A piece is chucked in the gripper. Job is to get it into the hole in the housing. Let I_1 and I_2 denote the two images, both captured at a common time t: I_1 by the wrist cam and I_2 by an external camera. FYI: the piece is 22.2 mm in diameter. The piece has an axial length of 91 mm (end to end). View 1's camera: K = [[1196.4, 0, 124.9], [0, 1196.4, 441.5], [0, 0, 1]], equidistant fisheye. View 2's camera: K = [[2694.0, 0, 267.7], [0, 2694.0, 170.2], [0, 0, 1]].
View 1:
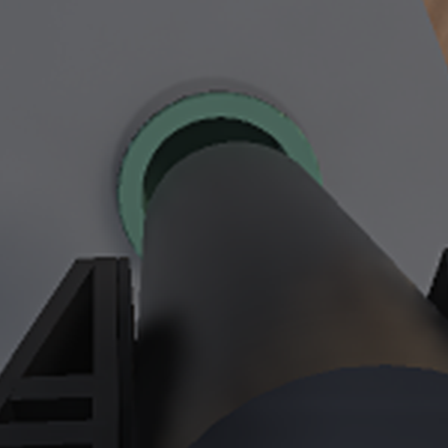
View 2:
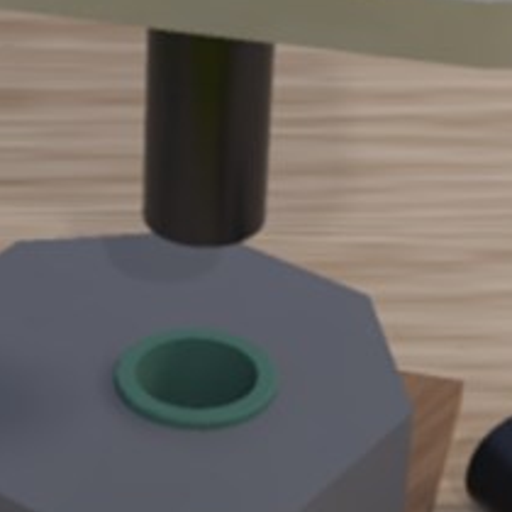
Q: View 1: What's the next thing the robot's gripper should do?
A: It's lined up and straight, so guide it straight in.
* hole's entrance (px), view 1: (220, 195)
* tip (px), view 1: (237, 235)
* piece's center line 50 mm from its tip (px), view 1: (281, 353)
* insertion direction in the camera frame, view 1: [0.02, -0.35, 0.94]
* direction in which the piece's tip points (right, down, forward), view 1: [0.02, -0.35, 0.94]
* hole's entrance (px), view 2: (196, 373)
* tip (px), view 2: (204, 214)
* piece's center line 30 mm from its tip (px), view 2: (209, 66)
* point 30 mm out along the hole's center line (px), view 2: (202, 235)
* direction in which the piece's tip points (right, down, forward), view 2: [-0.05, 0.86, 0.51]
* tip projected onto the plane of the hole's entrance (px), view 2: (197, 372)
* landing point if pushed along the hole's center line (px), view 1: (221, 193)
